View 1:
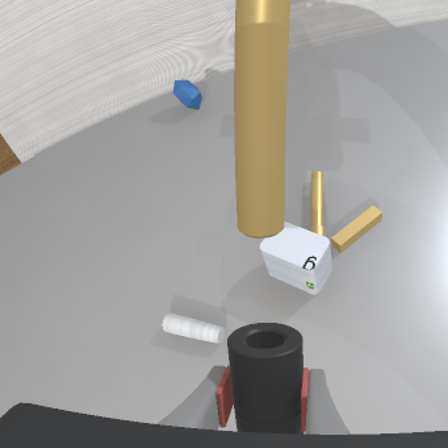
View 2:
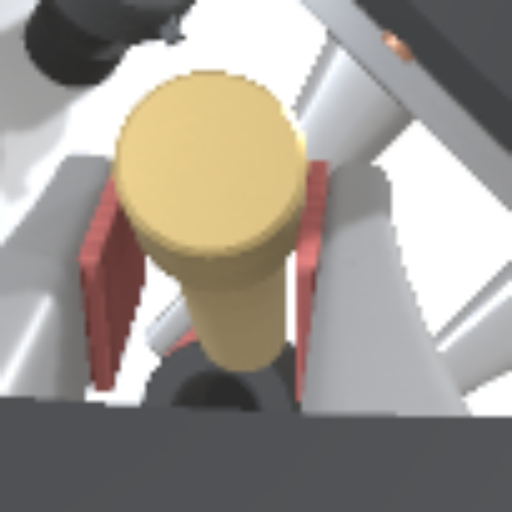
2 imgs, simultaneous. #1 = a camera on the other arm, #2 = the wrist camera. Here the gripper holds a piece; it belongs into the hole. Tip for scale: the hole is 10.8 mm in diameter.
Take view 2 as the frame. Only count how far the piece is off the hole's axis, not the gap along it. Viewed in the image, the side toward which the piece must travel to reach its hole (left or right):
Left

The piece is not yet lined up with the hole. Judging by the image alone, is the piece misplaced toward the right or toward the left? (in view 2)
Toward the right

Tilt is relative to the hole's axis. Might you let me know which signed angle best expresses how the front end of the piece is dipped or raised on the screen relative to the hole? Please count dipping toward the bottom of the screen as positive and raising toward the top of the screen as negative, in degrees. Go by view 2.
+10°

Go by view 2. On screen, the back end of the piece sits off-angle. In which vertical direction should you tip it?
Down

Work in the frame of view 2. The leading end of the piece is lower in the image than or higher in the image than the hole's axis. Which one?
higher

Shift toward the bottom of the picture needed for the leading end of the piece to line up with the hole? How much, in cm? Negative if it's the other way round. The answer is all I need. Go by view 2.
1.20

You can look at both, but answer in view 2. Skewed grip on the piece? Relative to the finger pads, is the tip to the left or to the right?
left
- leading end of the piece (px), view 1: (261, 229)
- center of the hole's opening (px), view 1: (264, 337)
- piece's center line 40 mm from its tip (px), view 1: (262, 29)
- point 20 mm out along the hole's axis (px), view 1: (262, 266)
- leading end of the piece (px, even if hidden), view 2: (242, 329)
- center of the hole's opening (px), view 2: (216, 415)
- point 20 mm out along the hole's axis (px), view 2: (184, 426)
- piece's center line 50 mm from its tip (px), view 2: (222, 228)
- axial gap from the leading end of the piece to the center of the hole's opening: 3.24 cm
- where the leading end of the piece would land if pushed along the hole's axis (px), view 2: (285, 326)
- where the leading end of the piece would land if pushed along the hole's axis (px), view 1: (266, 366)
